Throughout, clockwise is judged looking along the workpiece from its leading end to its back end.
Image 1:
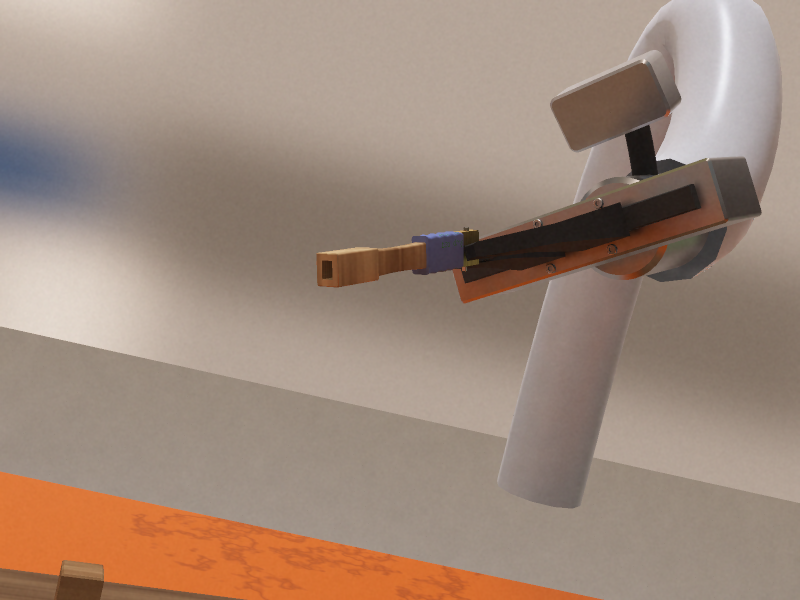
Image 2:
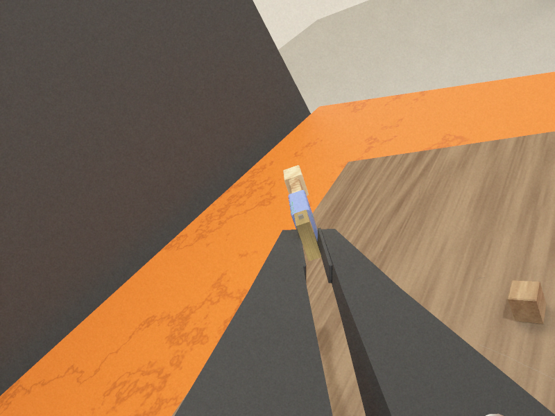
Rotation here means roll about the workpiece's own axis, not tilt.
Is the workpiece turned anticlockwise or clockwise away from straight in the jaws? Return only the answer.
Clockwise
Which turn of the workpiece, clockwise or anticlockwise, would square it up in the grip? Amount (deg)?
18 degrees anticlockwise
